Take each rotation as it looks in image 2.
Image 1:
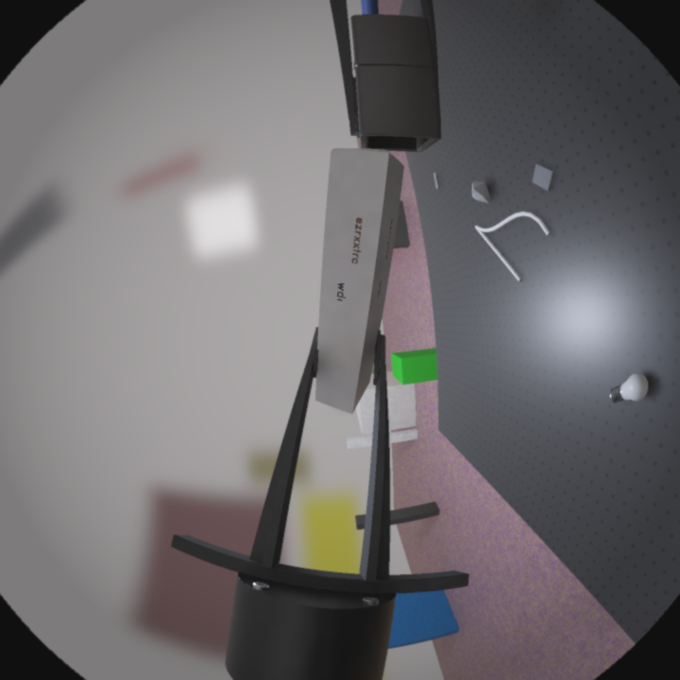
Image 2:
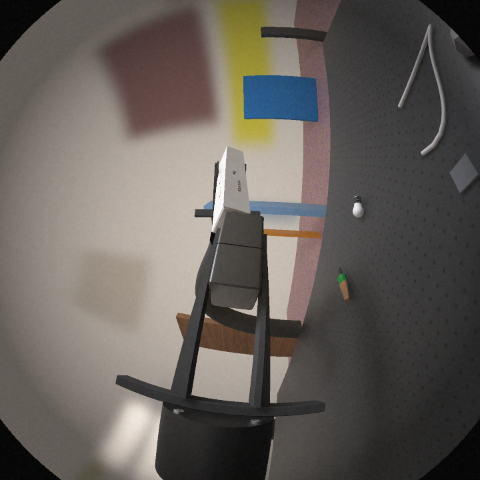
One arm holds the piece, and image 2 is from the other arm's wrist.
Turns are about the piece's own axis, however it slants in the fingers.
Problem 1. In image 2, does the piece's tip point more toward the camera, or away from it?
Toward
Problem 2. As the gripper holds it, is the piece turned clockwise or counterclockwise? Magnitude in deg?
Clockwise, 18°
